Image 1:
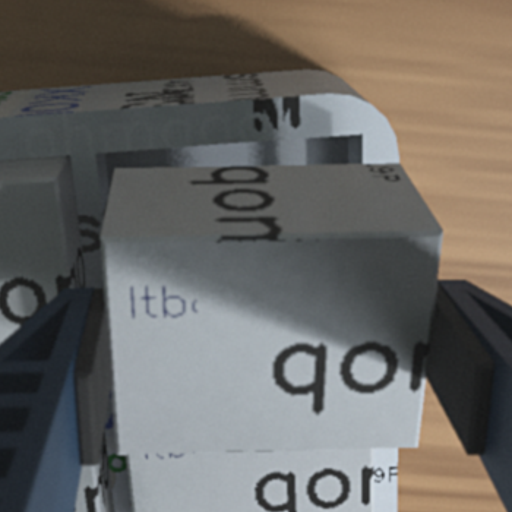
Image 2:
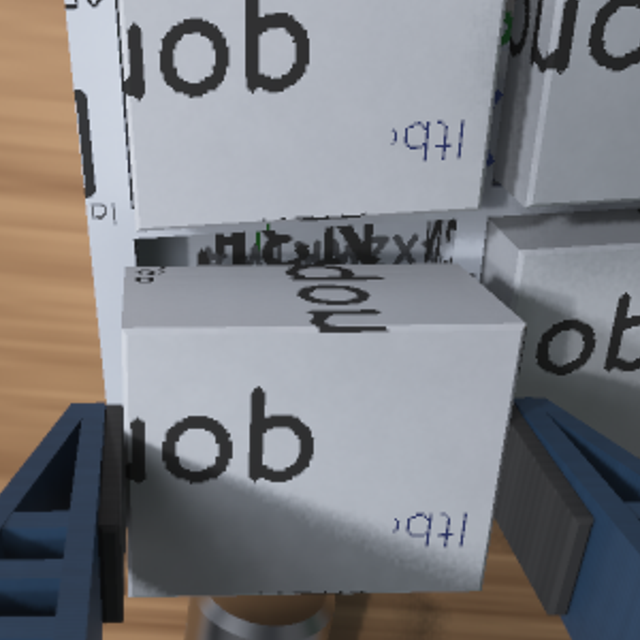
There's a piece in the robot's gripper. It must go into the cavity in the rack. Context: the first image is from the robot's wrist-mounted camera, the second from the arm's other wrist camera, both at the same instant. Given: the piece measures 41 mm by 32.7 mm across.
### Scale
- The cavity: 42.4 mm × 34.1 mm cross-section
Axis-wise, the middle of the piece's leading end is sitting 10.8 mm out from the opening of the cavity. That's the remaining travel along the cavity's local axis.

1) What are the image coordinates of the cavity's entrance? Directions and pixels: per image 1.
(235, 244)
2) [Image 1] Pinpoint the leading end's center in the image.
(256, 265)
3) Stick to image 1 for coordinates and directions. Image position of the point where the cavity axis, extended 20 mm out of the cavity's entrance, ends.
(242, 292)
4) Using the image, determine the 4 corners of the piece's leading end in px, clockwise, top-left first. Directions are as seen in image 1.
(119, 170), (395, 165), (378, 349), (130, 355)
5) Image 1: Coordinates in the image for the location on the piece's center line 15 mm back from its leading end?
(264, 315)
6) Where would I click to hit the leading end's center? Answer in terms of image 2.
(284, 386)
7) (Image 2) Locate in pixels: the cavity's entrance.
(293, 345)
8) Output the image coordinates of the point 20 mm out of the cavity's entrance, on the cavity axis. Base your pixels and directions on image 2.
(316, 418)
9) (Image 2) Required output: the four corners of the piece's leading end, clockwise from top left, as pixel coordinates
(129, 269), (451, 266), (423, 489), (134, 494)
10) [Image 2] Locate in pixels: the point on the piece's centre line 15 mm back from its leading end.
(302, 436)
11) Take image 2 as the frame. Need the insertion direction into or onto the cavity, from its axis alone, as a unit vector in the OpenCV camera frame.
[-0.03, -0.52, 0.85]
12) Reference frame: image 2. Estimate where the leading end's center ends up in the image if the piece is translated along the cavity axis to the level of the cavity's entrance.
(274, 348)
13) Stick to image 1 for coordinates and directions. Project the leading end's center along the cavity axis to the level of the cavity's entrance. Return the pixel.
(250, 241)
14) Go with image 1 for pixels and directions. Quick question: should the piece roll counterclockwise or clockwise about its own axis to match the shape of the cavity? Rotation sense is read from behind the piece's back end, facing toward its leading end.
Counterclockwise
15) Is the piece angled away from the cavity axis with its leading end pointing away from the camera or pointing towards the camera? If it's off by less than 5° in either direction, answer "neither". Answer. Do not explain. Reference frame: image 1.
Towards
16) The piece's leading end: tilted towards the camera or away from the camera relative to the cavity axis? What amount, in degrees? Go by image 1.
6.3° towards
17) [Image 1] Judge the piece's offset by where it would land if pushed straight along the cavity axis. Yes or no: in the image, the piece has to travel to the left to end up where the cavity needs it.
Yes
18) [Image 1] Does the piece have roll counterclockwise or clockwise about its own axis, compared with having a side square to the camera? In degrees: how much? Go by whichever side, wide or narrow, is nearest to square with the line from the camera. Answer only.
9.0° clockwise
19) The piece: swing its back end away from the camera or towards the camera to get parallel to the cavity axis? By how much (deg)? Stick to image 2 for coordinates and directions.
6.1° away
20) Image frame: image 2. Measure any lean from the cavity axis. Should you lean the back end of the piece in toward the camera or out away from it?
away
